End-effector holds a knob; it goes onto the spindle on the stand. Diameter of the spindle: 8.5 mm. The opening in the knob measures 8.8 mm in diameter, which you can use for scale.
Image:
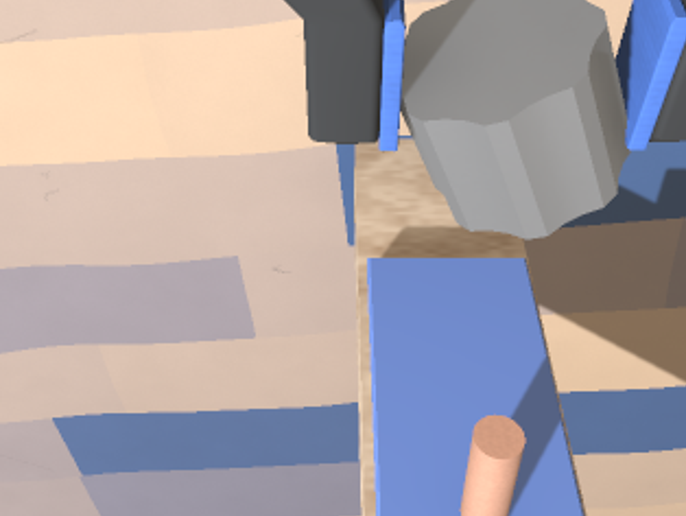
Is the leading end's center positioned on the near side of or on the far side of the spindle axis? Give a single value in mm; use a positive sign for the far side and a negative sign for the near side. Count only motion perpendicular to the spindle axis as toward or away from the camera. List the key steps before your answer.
Leading end at (530, 162), spindle at (498, 436)
Gap along the axis ≈ 60.2 mm
Pushed straight on, it lands at (479, 447)
Its miss has a component of 15.1 px to the near side
Scale that way ≈ 5.2 px/mm
Offset = 15.1 / 5.2 = 2.9 mm
So: -2.9

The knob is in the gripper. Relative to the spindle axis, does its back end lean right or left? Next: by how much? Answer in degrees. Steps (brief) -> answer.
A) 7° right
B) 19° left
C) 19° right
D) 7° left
Leading end at (530, 162)
10 mm back along its center line: (510, 103)
If it were straight, that would be at (542, 93)
The difference has a component of 29.3 px left
At about 9.21 px/mm, that's 29.3 / 9.21 = 3.2 mm
Its back end leans asin(3.2 / 10) = 19° that way, so its leading end points right
So: B

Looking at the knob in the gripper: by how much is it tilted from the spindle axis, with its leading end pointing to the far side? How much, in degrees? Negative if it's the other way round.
12
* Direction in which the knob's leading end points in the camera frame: [0.39, 0.64, 0.66]
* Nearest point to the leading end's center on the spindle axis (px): (556, 152)
